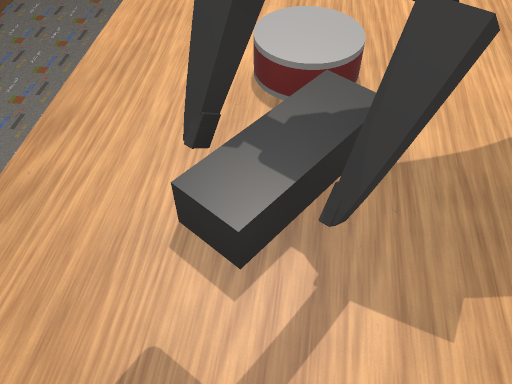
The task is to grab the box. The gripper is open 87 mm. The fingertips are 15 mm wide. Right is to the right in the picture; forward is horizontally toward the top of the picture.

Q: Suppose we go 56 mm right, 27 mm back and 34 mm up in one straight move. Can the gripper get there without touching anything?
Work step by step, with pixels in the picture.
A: Path of the gripper's tip: (258, 181) to (378, 172)
Height above the table: 27 mm to 61 mm
After 16 mm, a finger hits the box at (223, 144).
Answer: No.
